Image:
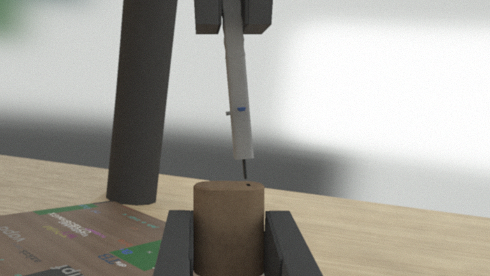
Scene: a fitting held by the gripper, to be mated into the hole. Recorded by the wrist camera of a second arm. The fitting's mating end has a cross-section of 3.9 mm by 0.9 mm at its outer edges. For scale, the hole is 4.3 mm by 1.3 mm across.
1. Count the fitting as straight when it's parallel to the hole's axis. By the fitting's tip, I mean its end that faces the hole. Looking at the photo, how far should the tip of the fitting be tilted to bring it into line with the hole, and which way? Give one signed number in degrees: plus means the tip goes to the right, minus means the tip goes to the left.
-5°
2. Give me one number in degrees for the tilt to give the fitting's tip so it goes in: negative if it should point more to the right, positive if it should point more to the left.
+5°
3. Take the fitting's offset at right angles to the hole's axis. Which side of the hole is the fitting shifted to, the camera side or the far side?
The far side, 2.5 mm.
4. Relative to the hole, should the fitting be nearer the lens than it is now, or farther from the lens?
Nearer
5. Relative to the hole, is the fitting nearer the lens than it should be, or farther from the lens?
Farther
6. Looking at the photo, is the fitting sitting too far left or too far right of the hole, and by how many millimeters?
Too far left, 1.0 mm
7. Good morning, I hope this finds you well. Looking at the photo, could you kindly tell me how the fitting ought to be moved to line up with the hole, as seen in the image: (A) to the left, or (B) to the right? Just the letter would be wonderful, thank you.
B
